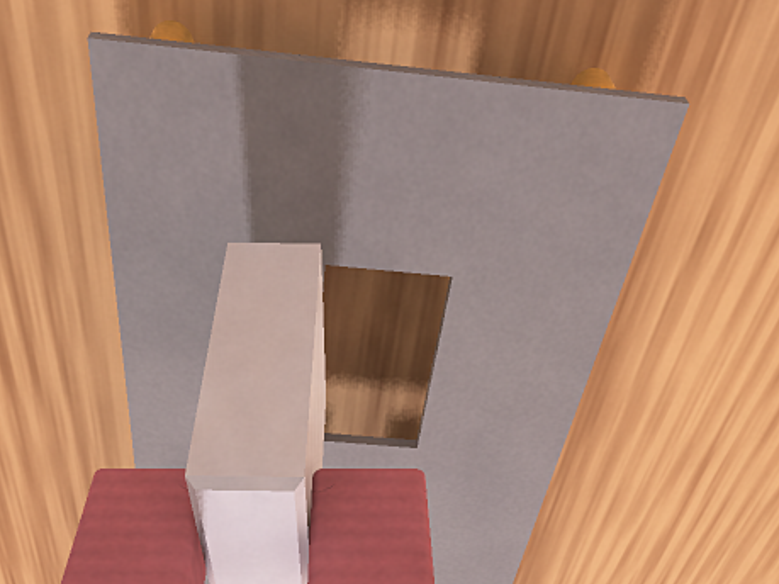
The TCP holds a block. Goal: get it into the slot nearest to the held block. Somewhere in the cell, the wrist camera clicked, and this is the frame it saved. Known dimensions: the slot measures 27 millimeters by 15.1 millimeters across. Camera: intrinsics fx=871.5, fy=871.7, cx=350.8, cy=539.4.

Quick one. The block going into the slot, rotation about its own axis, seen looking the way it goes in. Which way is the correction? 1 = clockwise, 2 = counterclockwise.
1
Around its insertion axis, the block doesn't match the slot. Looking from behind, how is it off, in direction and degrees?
Counter-clockwise by 6°
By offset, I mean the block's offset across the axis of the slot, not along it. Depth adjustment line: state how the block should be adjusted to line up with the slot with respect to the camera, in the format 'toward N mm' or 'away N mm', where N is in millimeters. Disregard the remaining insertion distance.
away 10.9 mm
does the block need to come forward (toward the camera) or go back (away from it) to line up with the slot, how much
back, 10.9 mm
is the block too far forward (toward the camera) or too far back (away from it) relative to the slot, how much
too far forward, 10.9 mm
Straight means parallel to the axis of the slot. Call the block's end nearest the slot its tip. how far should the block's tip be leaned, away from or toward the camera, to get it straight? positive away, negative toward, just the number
+5°
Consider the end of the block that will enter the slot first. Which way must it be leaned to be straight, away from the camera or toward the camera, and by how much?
Away from the camera, 5°
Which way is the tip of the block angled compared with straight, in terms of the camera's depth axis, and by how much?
Toward the camera, 5°
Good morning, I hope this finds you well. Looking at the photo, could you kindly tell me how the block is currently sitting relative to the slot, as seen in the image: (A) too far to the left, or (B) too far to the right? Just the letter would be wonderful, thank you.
A
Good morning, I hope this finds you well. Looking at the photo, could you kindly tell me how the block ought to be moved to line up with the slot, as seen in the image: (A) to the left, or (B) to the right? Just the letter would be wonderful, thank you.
B
